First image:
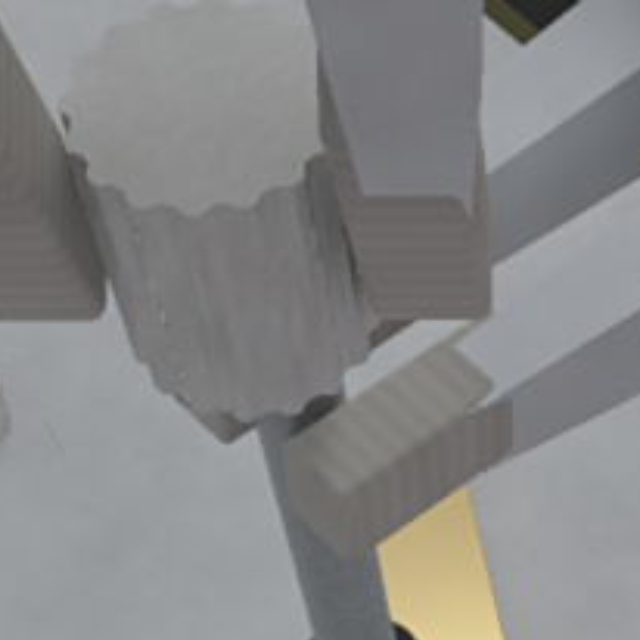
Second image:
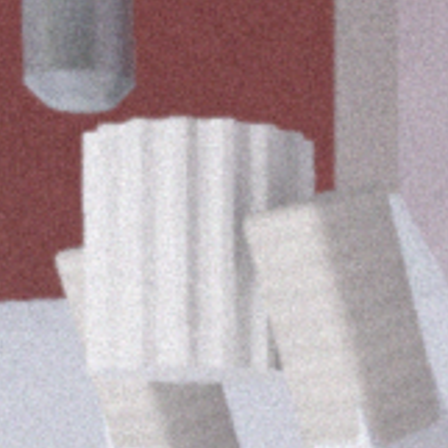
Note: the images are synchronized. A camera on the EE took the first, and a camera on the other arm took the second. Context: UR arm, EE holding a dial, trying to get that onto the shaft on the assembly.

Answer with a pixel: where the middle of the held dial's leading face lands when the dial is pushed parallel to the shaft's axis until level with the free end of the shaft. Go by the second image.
(198, 122)
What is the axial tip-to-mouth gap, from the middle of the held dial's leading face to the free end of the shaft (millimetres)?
1.7 mm
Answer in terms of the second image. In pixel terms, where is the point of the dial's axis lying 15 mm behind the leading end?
(200, 321)
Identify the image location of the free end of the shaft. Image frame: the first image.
(256, 223)
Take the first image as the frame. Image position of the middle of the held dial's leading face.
(254, 319)
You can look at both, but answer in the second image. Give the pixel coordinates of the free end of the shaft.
(80, 104)
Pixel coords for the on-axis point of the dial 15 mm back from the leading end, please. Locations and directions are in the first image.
(215, 159)
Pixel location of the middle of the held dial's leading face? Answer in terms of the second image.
(199, 143)
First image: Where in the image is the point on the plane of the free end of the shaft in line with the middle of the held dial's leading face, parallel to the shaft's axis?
(258, 335)
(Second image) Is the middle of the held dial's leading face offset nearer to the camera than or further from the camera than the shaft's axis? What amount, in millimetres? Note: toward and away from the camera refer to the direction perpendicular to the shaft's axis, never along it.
further, 5.5 mm
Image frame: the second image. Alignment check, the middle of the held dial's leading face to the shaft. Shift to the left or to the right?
left
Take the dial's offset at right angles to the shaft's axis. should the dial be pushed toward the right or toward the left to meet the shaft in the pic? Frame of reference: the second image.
toward the left
